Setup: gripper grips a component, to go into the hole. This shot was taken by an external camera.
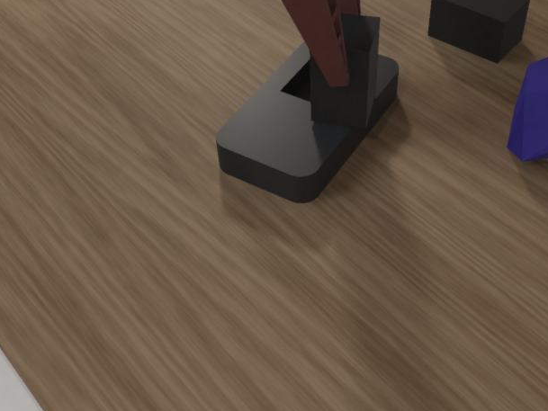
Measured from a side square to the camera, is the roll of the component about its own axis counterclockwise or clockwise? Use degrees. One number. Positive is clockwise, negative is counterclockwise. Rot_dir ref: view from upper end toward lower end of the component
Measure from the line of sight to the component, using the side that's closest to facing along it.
11

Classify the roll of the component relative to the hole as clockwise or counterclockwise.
counterclockwise

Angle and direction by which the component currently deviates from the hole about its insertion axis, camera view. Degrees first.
18° counterclockwise

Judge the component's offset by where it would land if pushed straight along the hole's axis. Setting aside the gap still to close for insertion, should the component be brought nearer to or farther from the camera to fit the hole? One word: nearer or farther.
farther

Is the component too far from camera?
No
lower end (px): (343, 106)
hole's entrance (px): (320, 83)
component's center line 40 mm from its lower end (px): (345, 38)
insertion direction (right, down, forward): [0.06, 0.67, 0.74]
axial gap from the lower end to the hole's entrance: 2 mm
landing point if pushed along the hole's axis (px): (343, 109)
